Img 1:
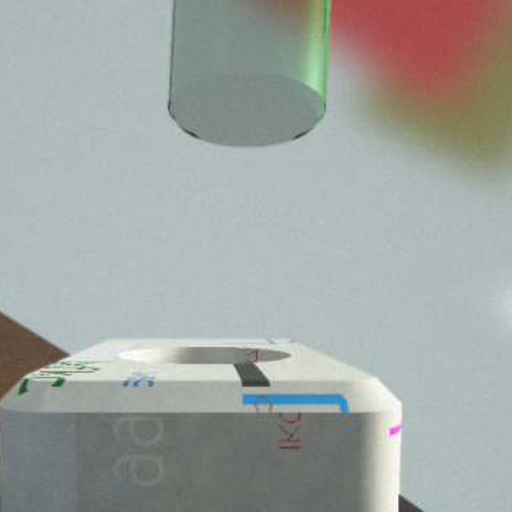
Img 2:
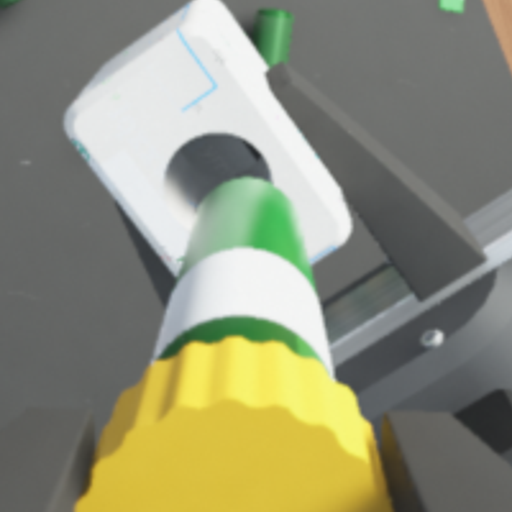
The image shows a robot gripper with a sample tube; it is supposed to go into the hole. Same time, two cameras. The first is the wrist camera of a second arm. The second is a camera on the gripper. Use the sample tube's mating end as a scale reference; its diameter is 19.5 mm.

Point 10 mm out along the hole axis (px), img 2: [216, 199]
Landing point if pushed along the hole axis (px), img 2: [246, 183]
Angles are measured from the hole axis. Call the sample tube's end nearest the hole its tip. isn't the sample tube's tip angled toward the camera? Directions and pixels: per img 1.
yes
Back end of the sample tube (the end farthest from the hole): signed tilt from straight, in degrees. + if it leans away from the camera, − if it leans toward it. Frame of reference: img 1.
5°
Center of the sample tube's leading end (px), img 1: [245, 120]
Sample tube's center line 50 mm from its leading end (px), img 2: [243, 322]
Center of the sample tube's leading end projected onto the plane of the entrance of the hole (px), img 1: [244, 356]
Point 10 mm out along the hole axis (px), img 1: [204, 279]
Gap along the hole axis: 29.5 mm
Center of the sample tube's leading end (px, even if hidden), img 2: [247, 231]
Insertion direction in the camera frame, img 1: [0.00, 1.00, 0.08]
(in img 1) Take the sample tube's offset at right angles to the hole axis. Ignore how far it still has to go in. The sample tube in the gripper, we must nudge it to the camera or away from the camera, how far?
Away from the camera, 2.9 mm.
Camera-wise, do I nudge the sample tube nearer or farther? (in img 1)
farther
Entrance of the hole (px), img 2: [218, 185]
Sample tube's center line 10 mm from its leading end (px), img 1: [249, 41]
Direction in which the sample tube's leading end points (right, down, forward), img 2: [0.03, -0.15, 0.99]
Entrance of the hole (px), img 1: [204, 354]
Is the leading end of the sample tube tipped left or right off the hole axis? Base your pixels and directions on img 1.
Left
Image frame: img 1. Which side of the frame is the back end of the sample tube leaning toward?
Right
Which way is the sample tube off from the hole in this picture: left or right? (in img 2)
right
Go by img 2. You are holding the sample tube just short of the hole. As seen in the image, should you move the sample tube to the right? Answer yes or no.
No
